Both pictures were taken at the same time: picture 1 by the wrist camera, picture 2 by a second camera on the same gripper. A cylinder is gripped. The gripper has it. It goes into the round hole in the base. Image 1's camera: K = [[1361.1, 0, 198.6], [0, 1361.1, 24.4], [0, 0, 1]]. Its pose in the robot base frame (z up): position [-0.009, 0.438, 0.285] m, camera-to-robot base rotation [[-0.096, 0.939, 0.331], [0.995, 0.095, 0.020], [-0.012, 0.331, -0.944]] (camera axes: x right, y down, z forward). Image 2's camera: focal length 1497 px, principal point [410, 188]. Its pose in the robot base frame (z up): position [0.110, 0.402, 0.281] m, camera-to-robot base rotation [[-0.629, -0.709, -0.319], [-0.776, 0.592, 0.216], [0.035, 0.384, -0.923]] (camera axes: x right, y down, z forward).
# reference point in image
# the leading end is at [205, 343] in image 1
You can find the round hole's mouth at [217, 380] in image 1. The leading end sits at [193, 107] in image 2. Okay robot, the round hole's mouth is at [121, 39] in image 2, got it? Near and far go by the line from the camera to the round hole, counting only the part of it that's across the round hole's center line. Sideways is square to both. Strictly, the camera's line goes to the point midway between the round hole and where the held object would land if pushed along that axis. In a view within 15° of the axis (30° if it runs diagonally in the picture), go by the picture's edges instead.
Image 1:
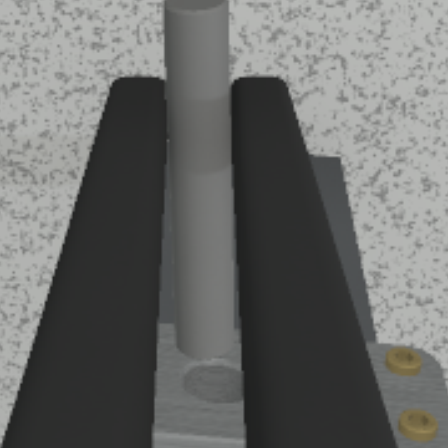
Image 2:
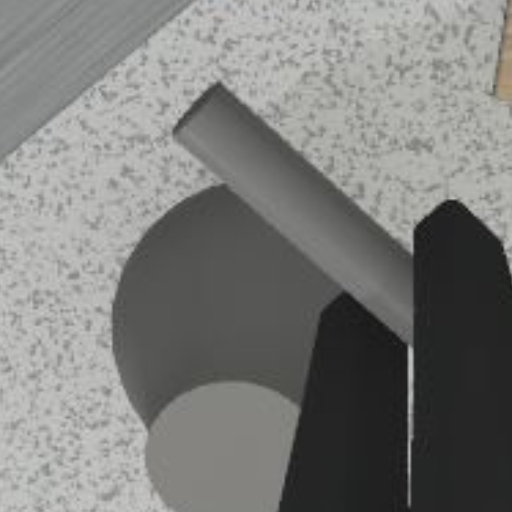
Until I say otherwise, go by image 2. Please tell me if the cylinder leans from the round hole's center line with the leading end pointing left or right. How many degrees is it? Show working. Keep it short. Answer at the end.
Leading end at [193, 107]
30 mm back along its center line: [413, 302]
If it were straight, that would be at [387, 315]
The difference has a component of 27.5 px right
At about 9.65 px/mm, that's 27.5 / 9.65 = 2.8 mm
Its back end leans asin(2.8 / 30) = 5° that way, so its leading end points left
Answer: 5 degrees left
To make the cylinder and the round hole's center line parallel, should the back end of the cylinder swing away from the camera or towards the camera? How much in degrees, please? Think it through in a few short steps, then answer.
Leading end at [193, 107]
30 mm back along its center line: [413, 302]
If it were straight, that would be at [387, 315]
The difference has a component of 10.4 px towards the camera
At about 3.57 px/mm, that's 10.4 / 3.57 = 2.9 mm
Its back end leans asin(2.9 / 30) = 6° that way, so its leading end points away from the camera
Answer: 6 degrees away
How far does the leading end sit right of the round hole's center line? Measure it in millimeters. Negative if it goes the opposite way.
+0.7
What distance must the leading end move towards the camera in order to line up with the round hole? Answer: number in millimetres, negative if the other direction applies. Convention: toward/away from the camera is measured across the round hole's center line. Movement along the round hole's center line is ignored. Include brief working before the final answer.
Image 2: leading end at [193, 107], round hole at [121, 39]
Image 1: leading end at [205, 343], round hole at [217, 380]
Let g be the gap along the axis, d the offset away from image 2's camera, and s the offset to the right in image 2
s ≈ 0.7 mm
In image 2 it looks 9.5 mm out along the axis: 0.99 g - 0.12 d = 9.5
In image 1 it looks 4.1 mm out along the axis: 0.83 g + 0.54 d + 0.13 s = 4.1
Solving: g = 8.8 mm, d = -6.2 mm
Answer: -6.2
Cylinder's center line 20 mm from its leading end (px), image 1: [201, 200]
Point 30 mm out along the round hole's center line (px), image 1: [242, 167]
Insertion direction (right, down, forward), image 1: [-0.10, 0.94, 0.33]
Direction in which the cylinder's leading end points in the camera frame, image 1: [0.02, 0.92, 0.39]
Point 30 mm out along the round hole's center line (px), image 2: [316, 248]
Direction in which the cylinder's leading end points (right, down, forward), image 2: [-0.72, -0.66, -0.23]
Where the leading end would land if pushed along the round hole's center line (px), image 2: [132, 41]
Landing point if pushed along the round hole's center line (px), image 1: [198, 404]
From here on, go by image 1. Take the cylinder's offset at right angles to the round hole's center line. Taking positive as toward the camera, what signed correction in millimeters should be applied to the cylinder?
-5.8 mm
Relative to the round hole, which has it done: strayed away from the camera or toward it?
toward
